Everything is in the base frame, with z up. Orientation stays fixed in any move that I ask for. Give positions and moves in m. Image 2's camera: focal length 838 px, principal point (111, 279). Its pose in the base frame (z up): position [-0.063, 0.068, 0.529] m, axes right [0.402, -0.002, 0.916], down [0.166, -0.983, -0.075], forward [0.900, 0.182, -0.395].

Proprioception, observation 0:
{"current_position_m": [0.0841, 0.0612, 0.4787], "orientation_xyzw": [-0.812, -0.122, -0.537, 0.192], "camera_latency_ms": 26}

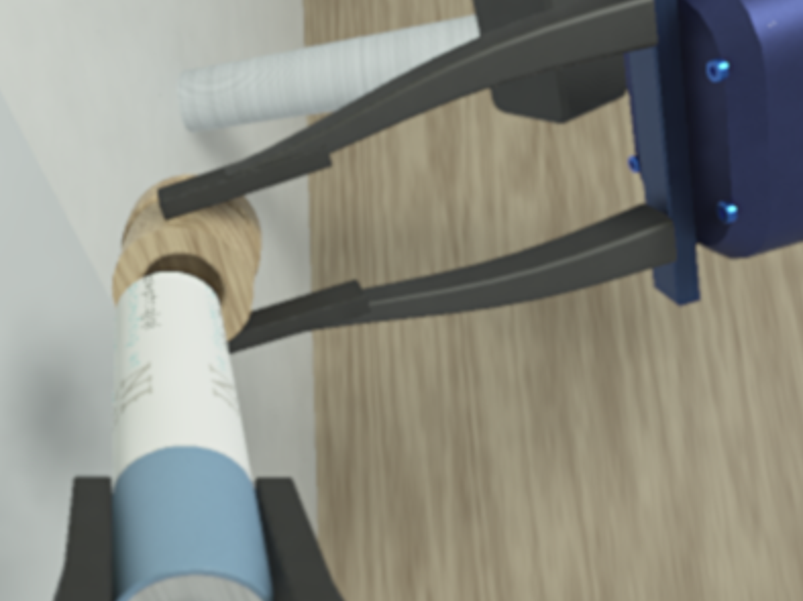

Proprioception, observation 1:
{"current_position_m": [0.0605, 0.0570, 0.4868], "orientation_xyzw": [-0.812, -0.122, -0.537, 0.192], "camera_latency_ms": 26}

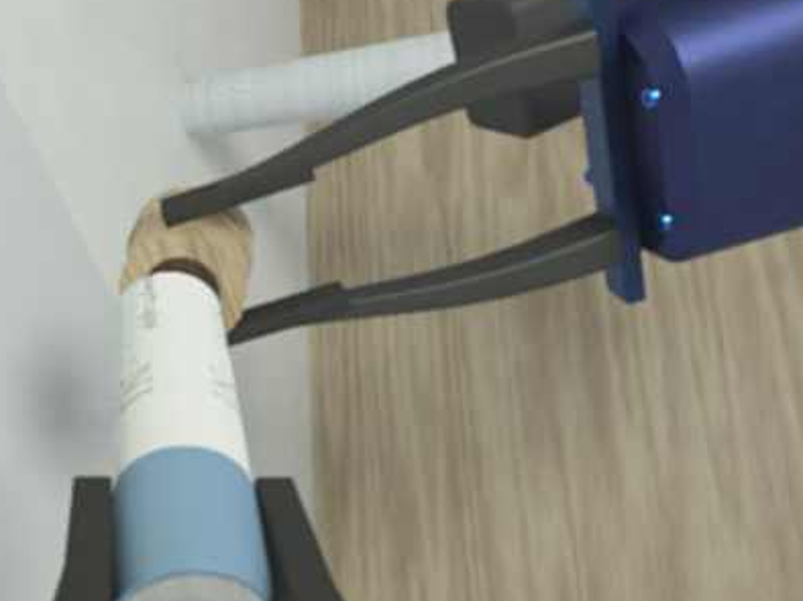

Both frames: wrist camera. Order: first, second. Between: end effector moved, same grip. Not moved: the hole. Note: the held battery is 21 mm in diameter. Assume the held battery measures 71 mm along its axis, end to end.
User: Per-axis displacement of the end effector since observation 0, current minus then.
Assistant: [-0.0236, -0.0042, 0.0081]
